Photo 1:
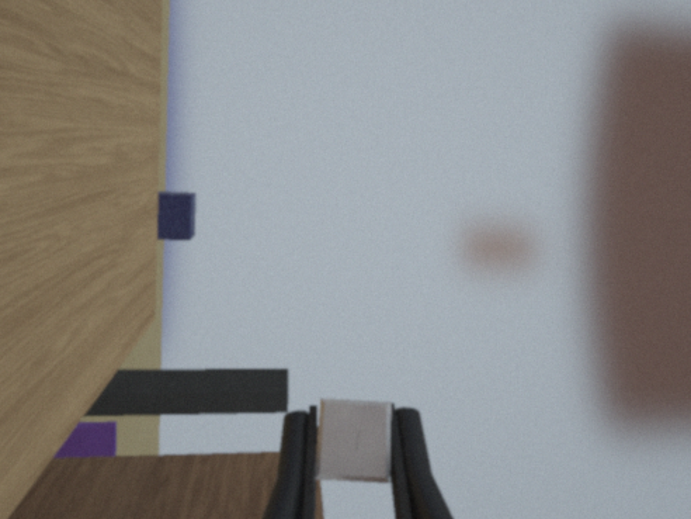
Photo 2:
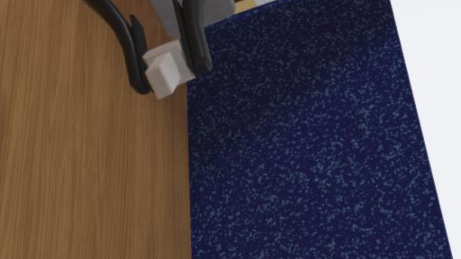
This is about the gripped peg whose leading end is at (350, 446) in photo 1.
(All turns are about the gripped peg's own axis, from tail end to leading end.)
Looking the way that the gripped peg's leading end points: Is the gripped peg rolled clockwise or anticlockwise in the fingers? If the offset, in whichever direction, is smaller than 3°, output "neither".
clockwise
